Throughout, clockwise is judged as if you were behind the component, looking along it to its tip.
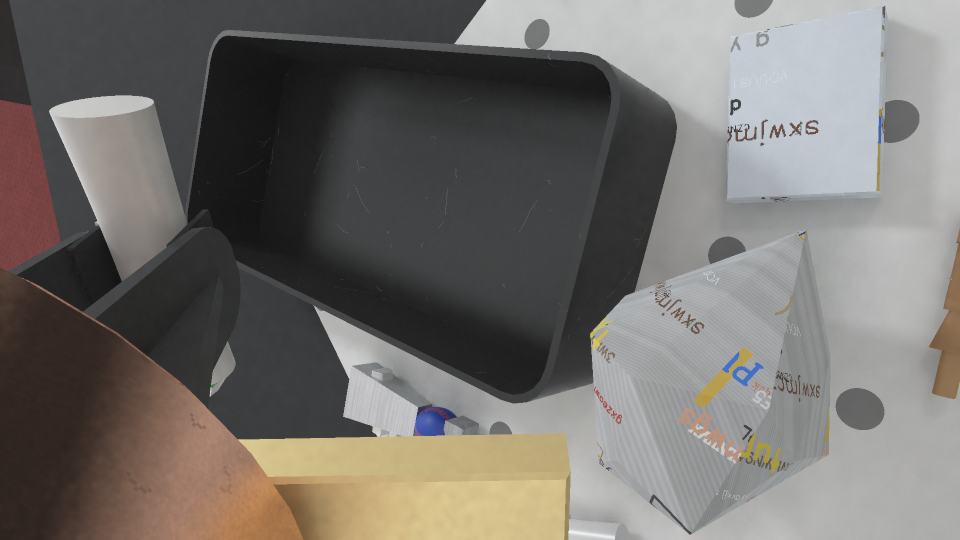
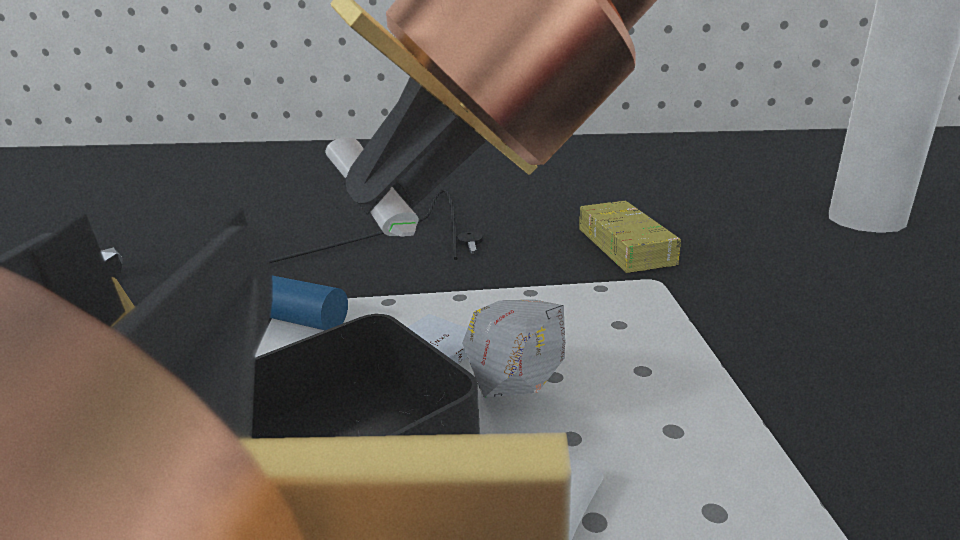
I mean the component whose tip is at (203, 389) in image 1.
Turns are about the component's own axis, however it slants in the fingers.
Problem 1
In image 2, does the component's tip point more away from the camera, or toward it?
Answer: Toward
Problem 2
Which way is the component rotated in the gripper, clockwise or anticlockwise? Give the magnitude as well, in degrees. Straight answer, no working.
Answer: Clockwise, 24 deg
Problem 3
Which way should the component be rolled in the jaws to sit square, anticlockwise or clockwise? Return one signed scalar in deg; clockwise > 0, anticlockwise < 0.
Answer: -24
